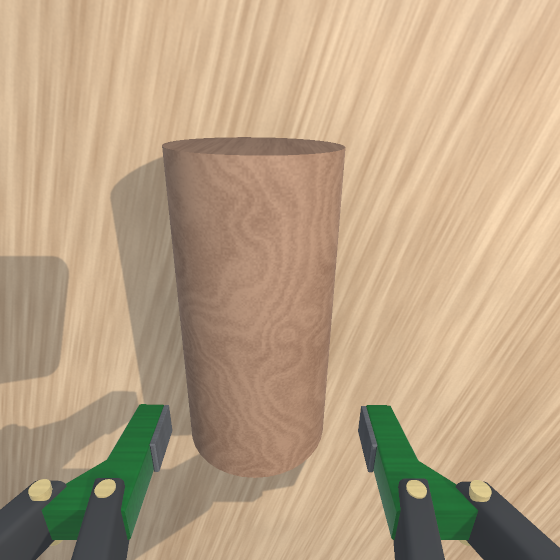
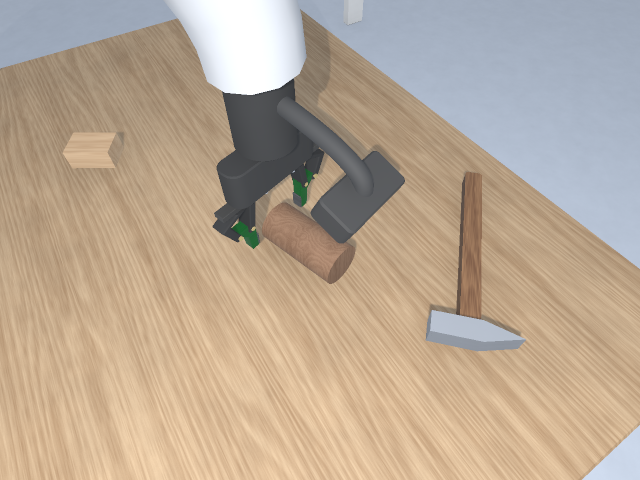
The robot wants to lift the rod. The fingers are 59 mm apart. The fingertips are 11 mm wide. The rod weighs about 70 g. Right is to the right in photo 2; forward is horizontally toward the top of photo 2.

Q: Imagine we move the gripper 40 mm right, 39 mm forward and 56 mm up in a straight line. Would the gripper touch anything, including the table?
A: No.
